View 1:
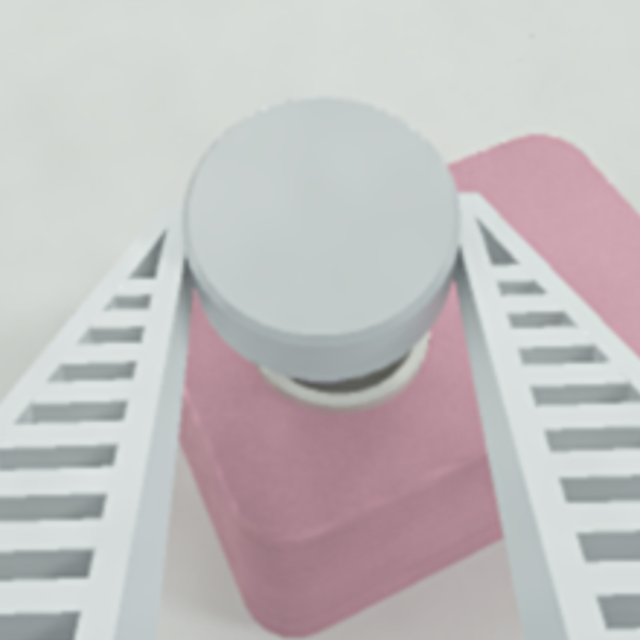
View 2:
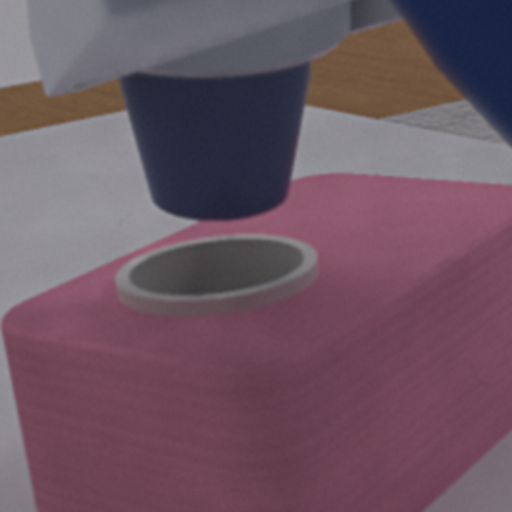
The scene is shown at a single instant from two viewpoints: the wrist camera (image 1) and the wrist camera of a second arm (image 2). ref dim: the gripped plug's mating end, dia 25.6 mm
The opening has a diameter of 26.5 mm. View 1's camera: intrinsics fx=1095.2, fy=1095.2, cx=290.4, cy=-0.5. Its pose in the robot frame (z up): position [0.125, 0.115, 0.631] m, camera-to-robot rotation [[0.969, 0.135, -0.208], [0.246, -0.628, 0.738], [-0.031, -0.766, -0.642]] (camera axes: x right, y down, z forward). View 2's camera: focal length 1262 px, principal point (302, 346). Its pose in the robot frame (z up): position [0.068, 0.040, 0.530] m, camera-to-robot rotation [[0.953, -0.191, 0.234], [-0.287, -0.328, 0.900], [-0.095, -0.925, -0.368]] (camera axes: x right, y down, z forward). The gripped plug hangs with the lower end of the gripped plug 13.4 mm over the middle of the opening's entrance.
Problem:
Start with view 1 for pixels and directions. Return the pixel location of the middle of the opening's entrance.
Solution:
(337, 321)
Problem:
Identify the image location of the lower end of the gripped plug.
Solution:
(325, 320)
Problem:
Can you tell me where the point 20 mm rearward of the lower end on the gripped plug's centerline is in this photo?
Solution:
(322, 261)
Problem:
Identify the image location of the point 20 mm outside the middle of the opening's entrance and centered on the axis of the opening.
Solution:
(337, 246)
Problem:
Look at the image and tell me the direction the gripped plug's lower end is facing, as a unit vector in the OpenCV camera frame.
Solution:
[0.04, 0.63, 0.77]
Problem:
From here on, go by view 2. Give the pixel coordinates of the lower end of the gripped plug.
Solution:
(220, 191)
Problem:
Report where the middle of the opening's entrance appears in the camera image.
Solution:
(216, 265)
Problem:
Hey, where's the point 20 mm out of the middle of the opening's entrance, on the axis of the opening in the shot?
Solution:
(199, 133)
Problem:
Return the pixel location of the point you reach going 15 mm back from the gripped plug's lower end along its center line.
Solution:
(215, 88)
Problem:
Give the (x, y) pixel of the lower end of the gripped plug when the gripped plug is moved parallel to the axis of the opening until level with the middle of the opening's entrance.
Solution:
(231, 282)
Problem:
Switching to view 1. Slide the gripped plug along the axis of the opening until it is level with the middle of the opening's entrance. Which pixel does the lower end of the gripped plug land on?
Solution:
(326, 368)
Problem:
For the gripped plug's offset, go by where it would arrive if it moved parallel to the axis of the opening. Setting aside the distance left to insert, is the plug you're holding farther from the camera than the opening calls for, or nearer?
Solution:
Nearer
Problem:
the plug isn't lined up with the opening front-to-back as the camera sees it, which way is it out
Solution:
forward, toward the camera
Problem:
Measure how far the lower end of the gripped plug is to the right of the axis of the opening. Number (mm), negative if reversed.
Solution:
-2.0
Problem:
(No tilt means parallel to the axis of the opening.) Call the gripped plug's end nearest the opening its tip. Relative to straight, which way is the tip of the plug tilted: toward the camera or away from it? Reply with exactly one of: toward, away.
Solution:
away
